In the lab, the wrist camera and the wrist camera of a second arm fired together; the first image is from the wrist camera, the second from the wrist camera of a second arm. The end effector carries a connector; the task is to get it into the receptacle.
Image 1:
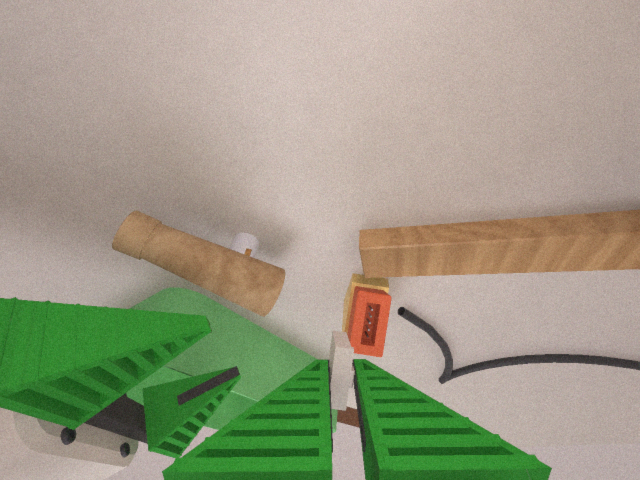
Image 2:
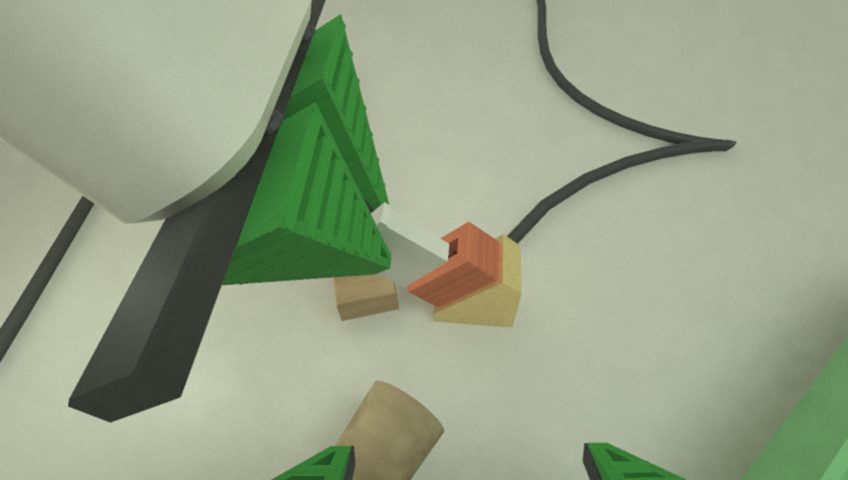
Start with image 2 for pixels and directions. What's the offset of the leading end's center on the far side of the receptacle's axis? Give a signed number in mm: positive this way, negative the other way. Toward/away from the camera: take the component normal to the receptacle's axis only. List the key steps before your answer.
Image 2: leading end at (426, 266), receptacle at (436, 257)
Image 1: leading end at (336, 353), receptacle at (370, 324)
Let g be the gap along the axis, d the offset away from image 2's camera, and s the offset downward in image 2
s ≈ 3.8 mm
In image 2 it looks 1.0 mm out along the axis: 0.86 g + 0.52 d - 0.01 s = 1.0
In image 1 it looks -17.6 mm across the axis (right is positive): 0.98 d - 0.18 s = -17.6
Solving: g = 11.6 mm, d = -17.3 mm
=> -17.3
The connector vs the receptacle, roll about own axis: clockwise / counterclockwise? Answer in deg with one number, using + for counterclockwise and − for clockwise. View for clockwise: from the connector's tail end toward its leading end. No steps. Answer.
+1
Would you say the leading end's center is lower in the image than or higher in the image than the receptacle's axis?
lower
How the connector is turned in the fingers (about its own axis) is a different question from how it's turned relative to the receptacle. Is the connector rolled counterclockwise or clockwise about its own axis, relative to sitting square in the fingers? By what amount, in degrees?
9 degrees clockwise
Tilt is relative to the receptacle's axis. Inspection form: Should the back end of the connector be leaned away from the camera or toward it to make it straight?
The back end should be leaned 2° toward the camera.
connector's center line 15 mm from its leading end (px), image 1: (339, 370)
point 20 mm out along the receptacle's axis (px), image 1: (380, 341)
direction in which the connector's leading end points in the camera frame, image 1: [-0.01, 0.04, 1.00]
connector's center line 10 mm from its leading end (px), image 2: (396, 250)
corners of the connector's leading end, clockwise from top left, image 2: (407, 271), (449, 244), (448, 261), (405, 287)
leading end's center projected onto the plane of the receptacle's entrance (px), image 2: (457, 284)
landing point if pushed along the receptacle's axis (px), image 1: (334, 343)
